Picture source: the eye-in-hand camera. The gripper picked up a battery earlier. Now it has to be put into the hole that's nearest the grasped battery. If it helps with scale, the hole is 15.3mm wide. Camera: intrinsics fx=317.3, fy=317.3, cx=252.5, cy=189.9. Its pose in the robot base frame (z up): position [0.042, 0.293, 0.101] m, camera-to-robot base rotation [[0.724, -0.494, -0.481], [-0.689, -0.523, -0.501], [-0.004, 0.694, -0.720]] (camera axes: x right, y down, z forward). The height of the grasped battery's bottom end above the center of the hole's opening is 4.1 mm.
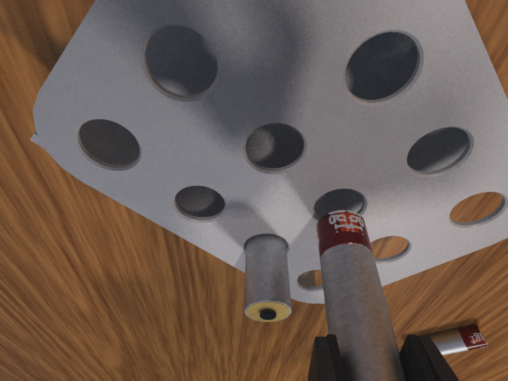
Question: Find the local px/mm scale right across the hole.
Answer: 3.4
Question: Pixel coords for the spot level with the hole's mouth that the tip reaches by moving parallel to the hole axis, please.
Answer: [337, 215]
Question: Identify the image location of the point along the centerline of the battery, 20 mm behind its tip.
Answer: [351, 284]
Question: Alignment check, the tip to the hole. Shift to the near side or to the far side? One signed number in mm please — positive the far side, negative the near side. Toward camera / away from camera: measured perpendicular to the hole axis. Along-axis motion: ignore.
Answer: -3.0
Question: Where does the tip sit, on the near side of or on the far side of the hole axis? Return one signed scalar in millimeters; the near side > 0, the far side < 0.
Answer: -3.0
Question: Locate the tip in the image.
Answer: [340, 225]
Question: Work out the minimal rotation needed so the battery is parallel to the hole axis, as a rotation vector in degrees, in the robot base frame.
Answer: [3, 2, 0]
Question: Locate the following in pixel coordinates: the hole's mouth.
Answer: [339, 208]
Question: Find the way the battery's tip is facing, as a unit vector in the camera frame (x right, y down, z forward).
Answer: [0.06, -0.68, 0.73]
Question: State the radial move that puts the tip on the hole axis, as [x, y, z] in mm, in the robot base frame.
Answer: [2.2, 2.3, 0.0]
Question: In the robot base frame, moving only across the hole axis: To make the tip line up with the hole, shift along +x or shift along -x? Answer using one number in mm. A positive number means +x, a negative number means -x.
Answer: 2.2
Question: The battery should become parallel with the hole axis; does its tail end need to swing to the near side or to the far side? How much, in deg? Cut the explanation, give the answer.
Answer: 1.9° to the far side
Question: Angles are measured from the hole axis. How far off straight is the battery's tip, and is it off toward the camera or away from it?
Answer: 1.9°, away from the camera
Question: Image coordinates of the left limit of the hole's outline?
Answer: [314, 213]
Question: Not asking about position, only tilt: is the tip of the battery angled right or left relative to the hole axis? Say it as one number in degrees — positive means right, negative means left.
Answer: 2.5
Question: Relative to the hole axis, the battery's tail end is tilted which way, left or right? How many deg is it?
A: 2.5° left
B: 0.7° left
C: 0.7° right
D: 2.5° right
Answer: A
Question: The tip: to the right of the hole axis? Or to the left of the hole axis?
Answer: left
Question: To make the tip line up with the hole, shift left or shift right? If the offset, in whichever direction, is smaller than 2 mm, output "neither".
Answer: neither
